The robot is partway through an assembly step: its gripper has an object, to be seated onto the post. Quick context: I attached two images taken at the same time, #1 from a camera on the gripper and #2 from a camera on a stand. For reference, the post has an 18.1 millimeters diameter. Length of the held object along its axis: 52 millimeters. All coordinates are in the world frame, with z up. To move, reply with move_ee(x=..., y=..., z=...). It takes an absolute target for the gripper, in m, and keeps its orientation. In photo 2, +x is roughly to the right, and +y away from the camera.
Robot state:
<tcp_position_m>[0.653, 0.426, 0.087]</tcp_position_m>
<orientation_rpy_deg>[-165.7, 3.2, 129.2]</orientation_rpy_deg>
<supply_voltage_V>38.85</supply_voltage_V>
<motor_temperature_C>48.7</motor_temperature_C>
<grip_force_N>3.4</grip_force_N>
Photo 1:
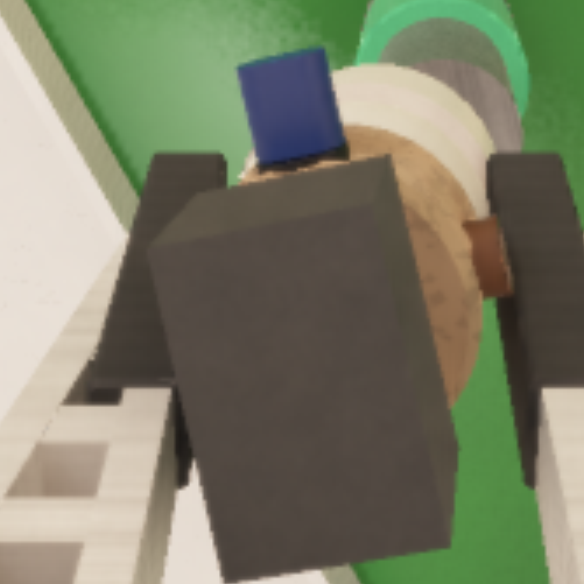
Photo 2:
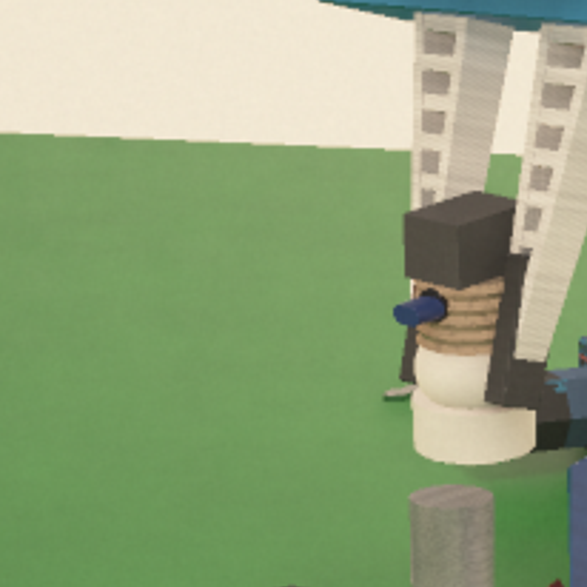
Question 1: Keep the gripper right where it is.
move_ee(x=0.653, y=0.426, z=0.087)
